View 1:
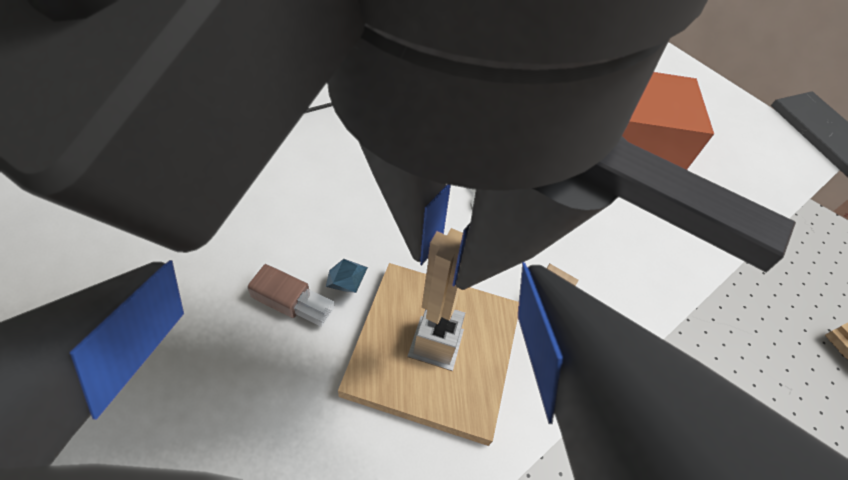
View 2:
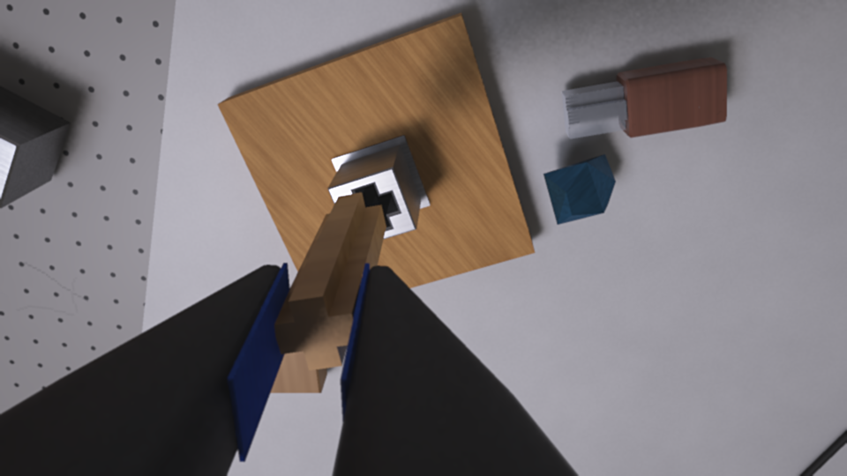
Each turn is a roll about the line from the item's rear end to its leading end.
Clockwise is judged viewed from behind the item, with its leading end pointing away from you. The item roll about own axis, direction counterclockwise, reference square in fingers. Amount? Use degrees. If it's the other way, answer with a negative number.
11

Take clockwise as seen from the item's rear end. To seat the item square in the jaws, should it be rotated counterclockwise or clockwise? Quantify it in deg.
Clockwise, 11°

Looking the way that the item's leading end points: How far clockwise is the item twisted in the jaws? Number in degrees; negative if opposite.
-11

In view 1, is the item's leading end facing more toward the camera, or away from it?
Away

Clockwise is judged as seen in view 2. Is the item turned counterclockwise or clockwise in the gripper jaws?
Counterclockwise
